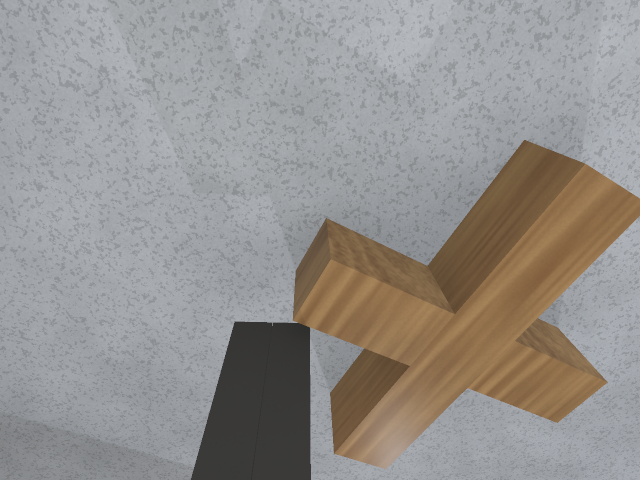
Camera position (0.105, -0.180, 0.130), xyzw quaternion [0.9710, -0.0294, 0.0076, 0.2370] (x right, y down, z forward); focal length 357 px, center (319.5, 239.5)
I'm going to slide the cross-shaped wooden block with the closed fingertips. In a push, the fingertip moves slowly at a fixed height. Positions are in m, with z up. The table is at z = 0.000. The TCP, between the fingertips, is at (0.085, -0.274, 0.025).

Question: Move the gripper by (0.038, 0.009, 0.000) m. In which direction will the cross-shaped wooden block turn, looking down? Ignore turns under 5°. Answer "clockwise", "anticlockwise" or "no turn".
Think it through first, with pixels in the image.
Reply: The push goes from (272, 334) to (372, 310).
In the image, it goes mostly right.
The center of mass is at (446, 324). Projected to the push's height, it's at (454, 339).
The push's line passes above the center of mass.
Pushing right, above the center of mass, turns it clockwise.
Answer: clockwise

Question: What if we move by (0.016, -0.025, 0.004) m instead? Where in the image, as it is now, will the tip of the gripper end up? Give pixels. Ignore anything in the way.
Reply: (319, 386)

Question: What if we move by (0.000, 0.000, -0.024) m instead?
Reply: (277, 296)

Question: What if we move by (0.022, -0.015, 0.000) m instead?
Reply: (331, 359)

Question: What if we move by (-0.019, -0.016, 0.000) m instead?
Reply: (231, 367)
